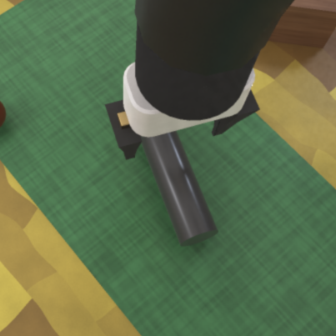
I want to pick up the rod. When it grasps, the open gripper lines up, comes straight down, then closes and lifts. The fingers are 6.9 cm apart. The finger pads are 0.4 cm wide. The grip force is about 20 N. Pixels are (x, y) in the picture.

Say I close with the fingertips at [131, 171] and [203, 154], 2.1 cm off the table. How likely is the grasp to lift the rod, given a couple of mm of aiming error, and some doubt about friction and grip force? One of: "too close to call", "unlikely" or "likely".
likely
